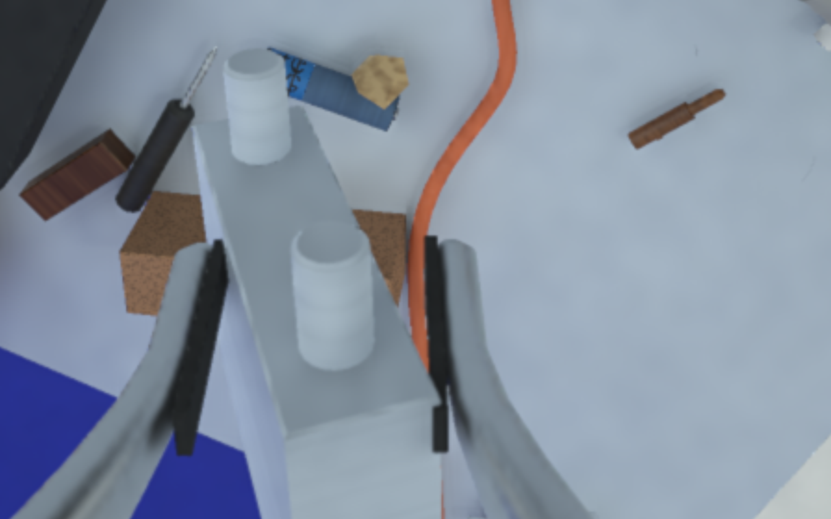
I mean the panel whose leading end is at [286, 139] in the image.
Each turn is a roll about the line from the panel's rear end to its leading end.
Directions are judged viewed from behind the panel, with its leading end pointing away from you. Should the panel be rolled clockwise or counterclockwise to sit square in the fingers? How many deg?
17.5 deg counterclockwise

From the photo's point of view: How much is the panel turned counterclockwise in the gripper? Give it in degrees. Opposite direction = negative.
17.5

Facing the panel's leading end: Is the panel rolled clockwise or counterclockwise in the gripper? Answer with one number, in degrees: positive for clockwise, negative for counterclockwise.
-17.5

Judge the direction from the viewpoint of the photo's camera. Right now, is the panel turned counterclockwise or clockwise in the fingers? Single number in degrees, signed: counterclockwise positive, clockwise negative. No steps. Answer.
17.5
